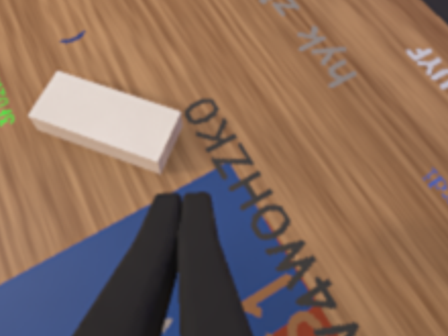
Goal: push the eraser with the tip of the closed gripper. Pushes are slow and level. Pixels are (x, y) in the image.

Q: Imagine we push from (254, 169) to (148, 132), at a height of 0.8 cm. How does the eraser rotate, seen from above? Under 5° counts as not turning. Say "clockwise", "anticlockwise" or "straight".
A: straight
